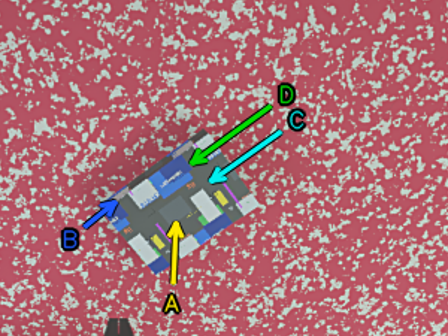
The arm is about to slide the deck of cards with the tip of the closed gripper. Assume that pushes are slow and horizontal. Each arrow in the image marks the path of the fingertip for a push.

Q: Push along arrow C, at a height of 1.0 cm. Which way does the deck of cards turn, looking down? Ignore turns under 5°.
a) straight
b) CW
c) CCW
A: a
